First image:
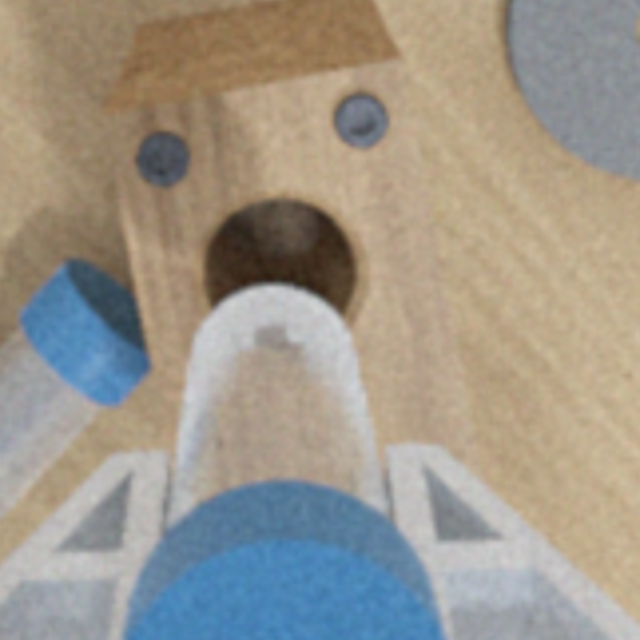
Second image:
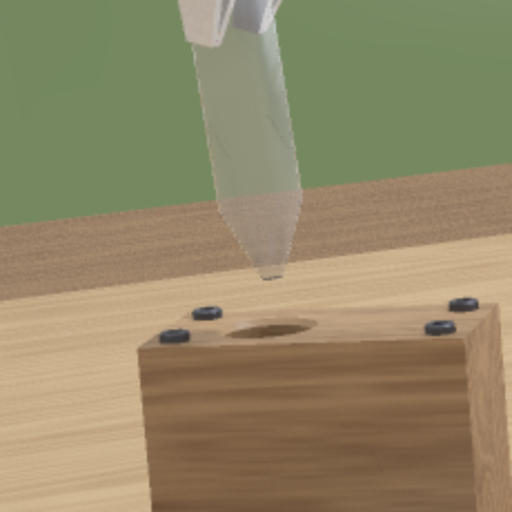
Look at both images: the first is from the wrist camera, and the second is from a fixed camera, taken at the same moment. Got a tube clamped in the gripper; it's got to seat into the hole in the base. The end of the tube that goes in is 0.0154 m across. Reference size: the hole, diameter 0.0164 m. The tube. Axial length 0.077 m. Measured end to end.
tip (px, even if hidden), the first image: (271, 331)
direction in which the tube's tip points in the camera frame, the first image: [-0.02, -0.01, 1.00]
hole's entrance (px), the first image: (280, 277)
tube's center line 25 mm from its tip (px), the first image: (274, 409)
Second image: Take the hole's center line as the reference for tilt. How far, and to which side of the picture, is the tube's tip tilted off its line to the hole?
4° to the right
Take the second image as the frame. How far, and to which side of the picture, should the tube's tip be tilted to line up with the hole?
4° to the left
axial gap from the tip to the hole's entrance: 9.5 mm
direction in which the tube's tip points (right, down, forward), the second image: [0.14, 0.98, 0.13]
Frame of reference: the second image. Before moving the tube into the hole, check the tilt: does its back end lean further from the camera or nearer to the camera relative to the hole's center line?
further
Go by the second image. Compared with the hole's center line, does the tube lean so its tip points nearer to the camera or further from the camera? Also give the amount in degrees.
2 degrees nearer
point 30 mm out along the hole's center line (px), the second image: (253, 166)
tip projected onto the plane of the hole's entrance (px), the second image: (276, 329)
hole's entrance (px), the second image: (267, 327)
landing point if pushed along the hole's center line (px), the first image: (270, 300)
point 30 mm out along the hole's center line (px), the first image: (286, 384)
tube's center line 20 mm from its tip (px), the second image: (255, 170)
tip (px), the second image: (272, 278)
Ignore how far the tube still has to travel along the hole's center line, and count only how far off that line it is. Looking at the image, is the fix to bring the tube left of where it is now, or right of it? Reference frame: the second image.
The fix is to bring it left.
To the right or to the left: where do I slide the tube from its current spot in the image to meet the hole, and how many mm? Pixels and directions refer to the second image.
To the left, 1.7 mm
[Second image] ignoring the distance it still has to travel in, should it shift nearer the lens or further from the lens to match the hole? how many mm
further from the lens, 2.0 mm
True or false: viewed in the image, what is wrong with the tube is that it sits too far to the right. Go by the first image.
False
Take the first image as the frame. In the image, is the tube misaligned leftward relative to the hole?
Yes
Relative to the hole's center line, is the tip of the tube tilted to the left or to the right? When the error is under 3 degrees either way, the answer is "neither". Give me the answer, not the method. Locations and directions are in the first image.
neither
